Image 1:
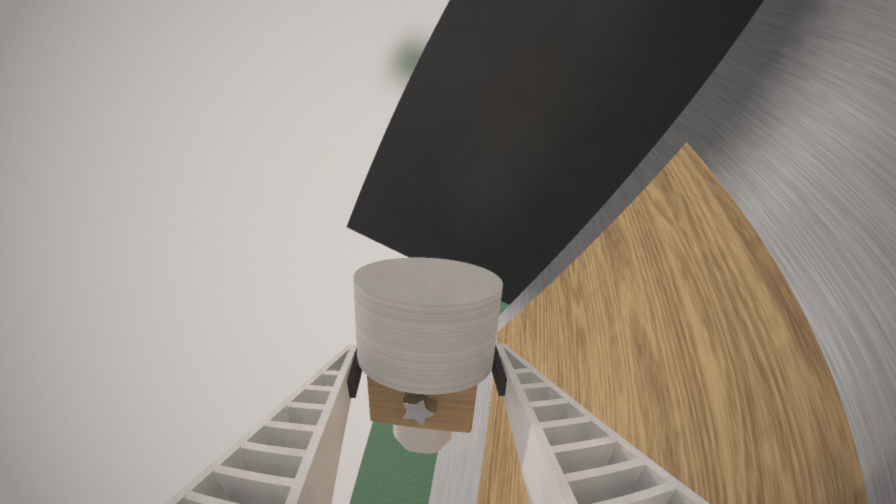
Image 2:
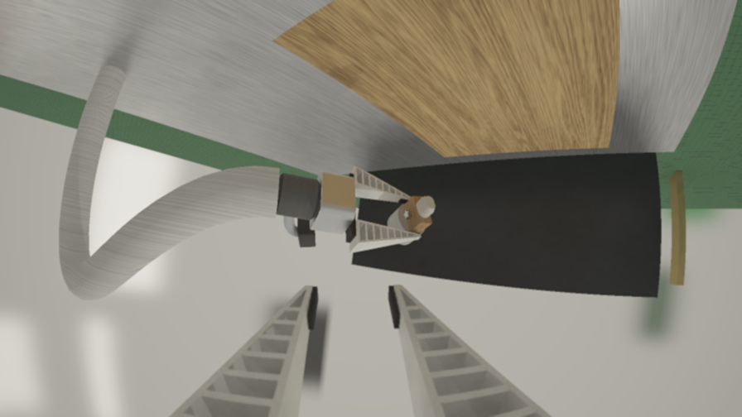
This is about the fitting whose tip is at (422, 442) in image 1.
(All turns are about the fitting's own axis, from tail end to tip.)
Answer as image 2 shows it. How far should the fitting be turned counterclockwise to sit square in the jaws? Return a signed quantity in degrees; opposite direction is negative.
-8
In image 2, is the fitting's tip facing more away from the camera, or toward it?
toward
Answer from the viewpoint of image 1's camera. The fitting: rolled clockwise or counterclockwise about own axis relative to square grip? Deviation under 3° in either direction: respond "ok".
clockwise
